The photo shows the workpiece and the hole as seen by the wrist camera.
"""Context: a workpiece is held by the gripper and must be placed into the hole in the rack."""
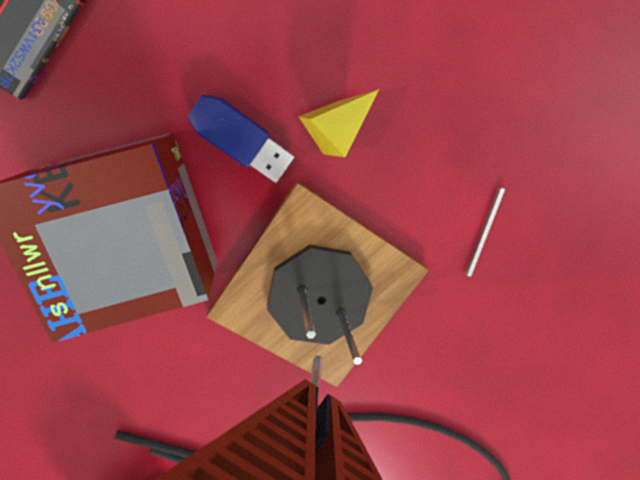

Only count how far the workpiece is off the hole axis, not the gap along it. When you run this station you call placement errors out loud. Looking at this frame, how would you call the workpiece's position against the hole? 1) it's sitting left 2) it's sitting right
1

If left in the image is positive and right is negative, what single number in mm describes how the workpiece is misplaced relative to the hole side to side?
+6 mm

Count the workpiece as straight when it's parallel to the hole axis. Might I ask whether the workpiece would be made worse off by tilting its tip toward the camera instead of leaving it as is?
No

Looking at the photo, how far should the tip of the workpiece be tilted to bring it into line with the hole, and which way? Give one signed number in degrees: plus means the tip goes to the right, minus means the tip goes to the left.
-7°

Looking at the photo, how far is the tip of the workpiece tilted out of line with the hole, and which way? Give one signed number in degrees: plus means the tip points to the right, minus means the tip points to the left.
7°

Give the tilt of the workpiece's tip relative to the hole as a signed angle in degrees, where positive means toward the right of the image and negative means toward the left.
+7°
